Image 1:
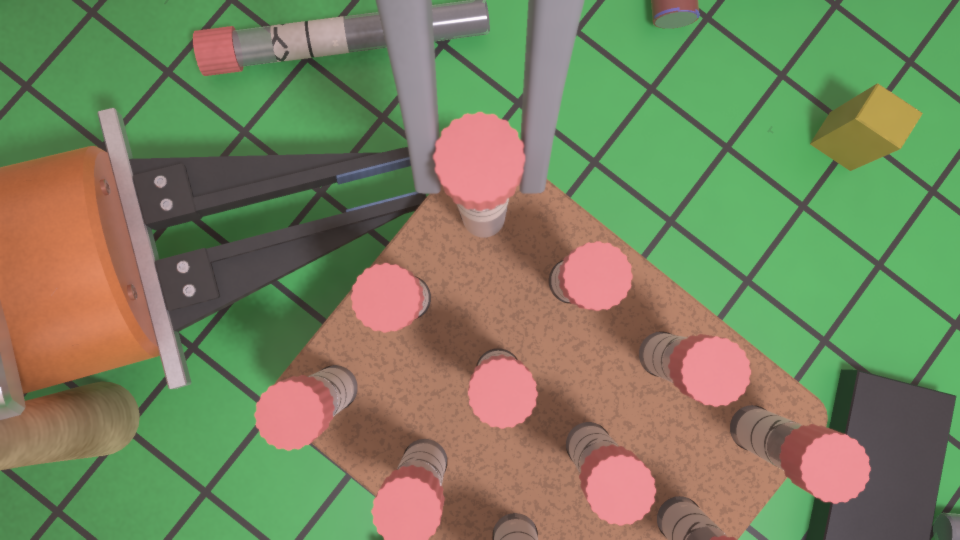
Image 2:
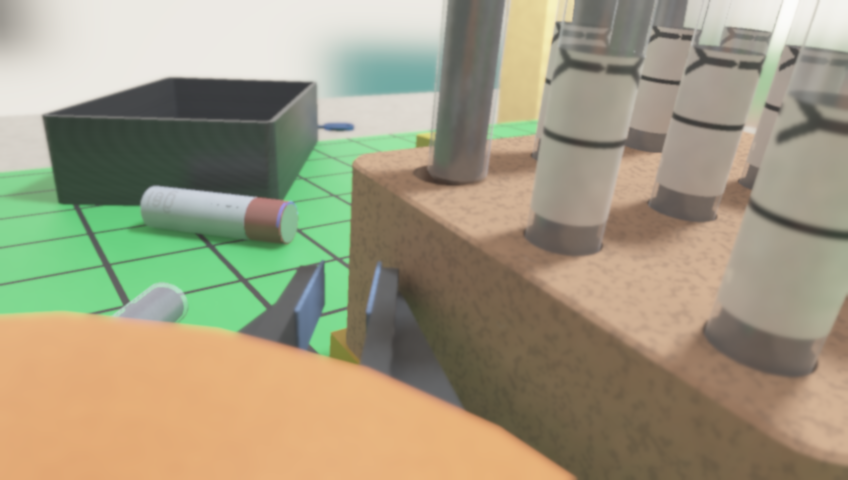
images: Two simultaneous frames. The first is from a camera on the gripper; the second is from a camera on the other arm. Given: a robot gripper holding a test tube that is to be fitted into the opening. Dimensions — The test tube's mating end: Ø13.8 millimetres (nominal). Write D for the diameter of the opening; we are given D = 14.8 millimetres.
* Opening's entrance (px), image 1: [481, 208]
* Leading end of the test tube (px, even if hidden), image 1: [483, 216]
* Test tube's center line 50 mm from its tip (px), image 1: [482, 198]
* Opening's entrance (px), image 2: [444, 174]
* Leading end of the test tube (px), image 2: [456, 175]
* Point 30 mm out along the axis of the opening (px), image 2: [458, 39]
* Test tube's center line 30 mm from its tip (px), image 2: [471, 40]
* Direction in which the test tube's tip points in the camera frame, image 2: [-0.08, 0.90, 0.43]
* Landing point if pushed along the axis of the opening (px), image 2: [456, 175]
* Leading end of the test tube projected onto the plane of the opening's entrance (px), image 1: [483, 216]
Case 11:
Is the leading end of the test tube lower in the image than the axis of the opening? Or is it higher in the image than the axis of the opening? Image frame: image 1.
Lower
